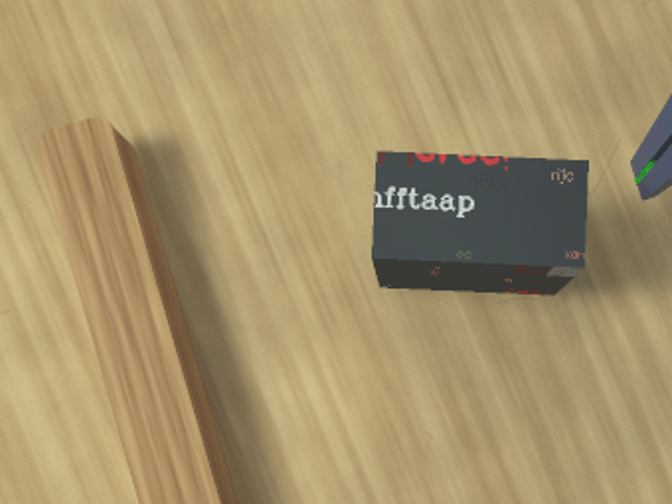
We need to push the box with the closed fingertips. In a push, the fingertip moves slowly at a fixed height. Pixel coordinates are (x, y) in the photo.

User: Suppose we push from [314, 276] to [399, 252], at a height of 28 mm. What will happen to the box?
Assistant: It slides along with almost no turn.
